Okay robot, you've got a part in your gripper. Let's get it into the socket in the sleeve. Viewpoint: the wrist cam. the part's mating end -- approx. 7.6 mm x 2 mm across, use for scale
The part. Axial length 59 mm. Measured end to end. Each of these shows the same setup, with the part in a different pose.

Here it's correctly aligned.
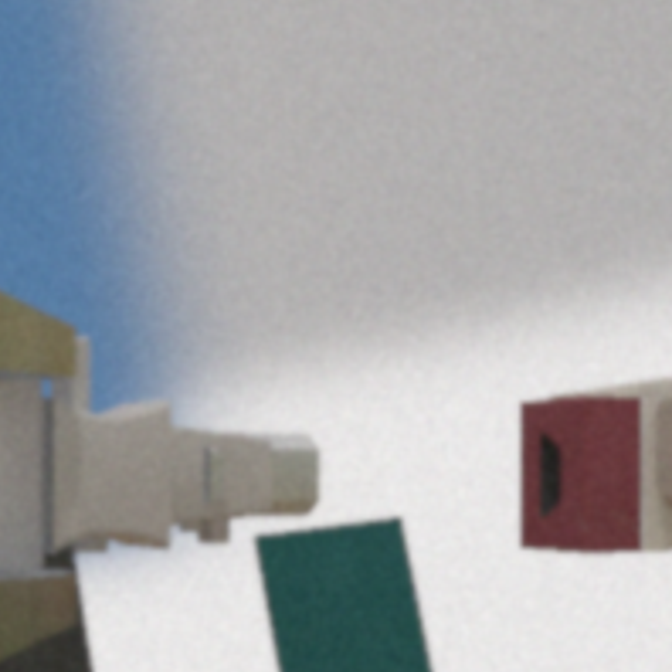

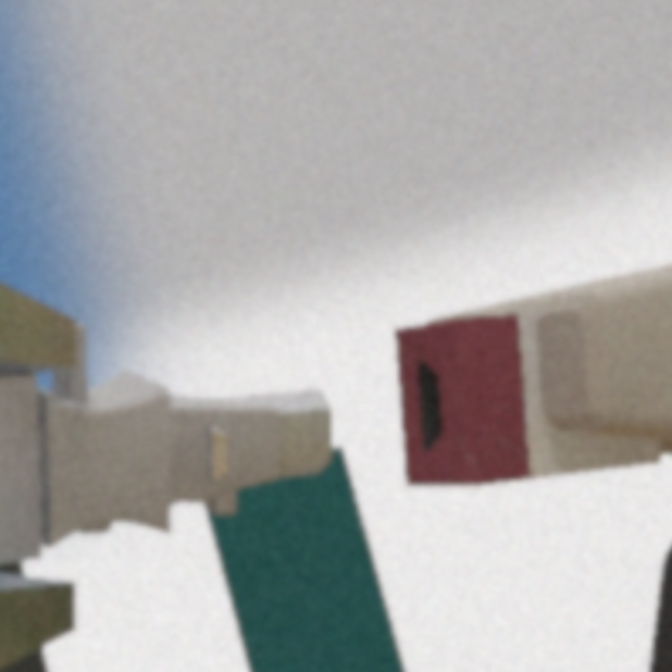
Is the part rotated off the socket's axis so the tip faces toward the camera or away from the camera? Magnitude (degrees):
Toward, 7°
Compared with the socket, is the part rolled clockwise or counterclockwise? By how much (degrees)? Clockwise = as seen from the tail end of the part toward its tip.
Clockwise, 12°
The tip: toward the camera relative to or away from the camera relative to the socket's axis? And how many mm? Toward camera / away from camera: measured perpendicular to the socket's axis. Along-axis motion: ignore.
Away, 0.1 mm
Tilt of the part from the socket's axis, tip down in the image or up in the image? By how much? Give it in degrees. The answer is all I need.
0°
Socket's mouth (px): (430, 405)
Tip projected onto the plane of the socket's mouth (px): (431, 422)
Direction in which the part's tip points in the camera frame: [0.94, -0.10, 0.32]

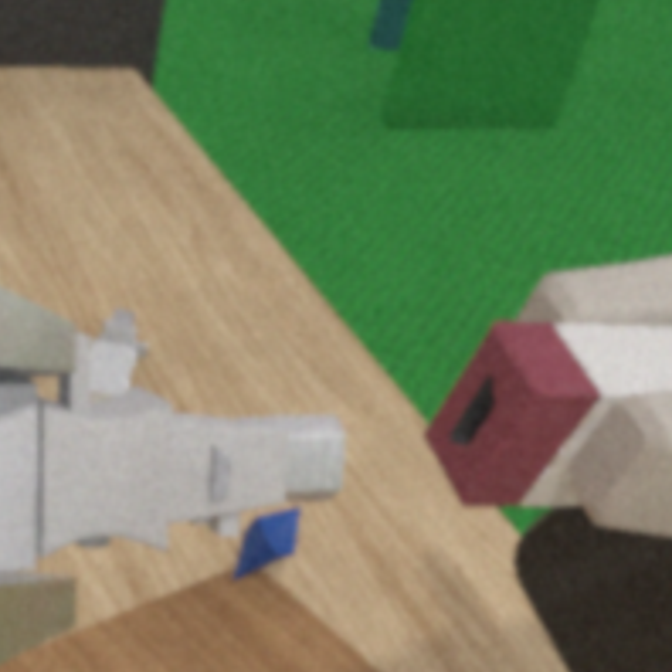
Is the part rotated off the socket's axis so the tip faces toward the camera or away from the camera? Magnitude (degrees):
Toward, 6°
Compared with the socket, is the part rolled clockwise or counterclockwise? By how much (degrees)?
Counterclockwise, 36°
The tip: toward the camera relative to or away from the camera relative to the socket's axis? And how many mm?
Toward, 2.9 mm
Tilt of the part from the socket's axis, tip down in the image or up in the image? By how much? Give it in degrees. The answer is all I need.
Up, 2°
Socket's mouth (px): (474, 416)
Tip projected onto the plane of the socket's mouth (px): (495, 459)
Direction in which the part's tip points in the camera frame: [0.97, -0.04, 0.25]

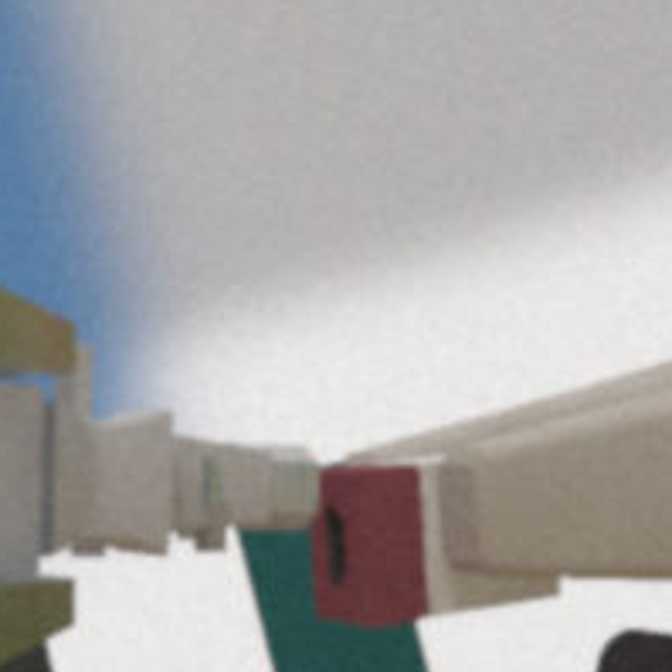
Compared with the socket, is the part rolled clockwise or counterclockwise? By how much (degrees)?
0°
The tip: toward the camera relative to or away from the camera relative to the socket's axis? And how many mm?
Toward, 8.1 mm
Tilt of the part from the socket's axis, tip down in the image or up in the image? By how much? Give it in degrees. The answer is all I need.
Down, 6°
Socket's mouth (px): (336, 546)
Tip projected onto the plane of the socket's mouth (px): (379, 480)
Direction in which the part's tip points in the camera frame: [0.91, 0.03, 0.41]

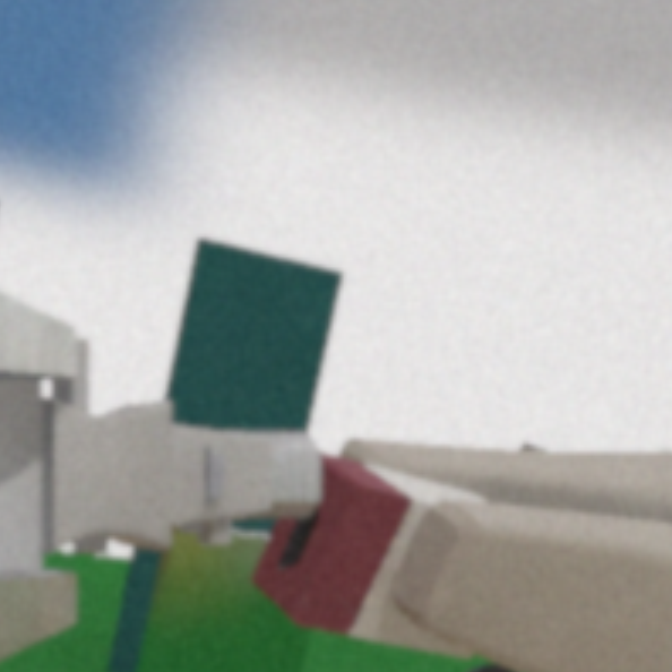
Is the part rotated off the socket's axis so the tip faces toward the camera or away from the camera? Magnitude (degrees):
Toward, 5°
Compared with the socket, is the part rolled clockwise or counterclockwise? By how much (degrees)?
Counterclockwise, 23°
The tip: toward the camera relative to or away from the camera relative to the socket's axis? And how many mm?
Toward, 8.3 mm
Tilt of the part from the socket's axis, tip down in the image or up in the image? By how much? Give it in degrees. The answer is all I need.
Up, 12°
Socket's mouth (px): (300, 534)
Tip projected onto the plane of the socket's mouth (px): (371, 490)
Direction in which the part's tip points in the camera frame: [0.92, 0.00, 0.40]

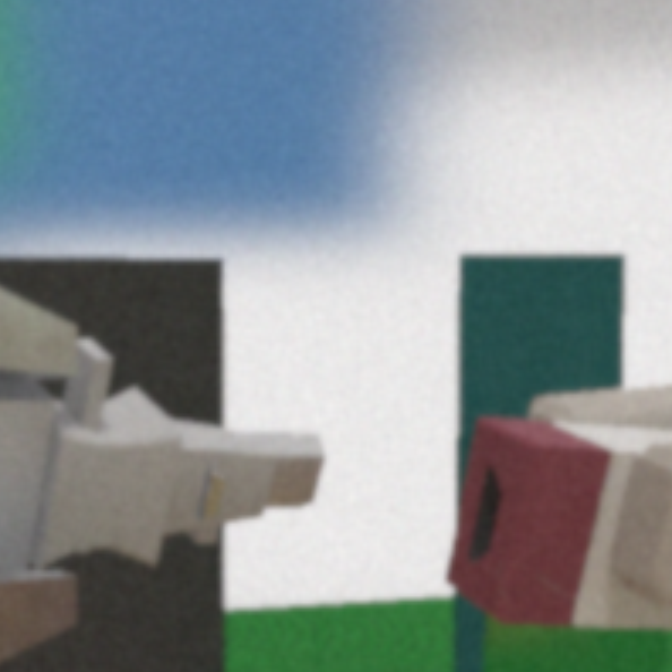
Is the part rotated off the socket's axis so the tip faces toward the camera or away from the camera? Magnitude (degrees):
Away, 8°
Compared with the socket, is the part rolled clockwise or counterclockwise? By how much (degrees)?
Clockwise, 8°
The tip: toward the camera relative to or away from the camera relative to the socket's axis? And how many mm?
Away, 11.2 mm
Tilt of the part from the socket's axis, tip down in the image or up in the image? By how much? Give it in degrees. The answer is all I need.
Up, 3°
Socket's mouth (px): (486, 517)
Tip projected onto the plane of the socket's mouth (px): (419, 481)
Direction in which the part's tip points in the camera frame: [0.92, 0.00, 0.40]

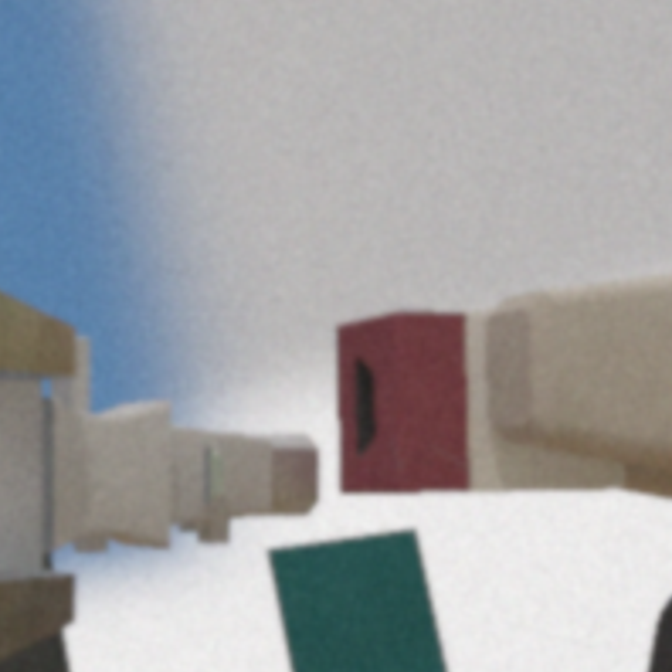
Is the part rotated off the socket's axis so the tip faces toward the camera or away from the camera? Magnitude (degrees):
Away, 1°
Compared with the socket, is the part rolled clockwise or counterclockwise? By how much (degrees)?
Clockwise, 1°
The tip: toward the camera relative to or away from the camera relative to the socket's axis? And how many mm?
Away, 6.8 mm
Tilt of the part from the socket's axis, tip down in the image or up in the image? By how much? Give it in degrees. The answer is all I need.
Down, 1°
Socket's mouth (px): (365, 406)
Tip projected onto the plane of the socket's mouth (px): (320, 475)
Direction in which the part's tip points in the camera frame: [0.92, 0.00, 0.40]
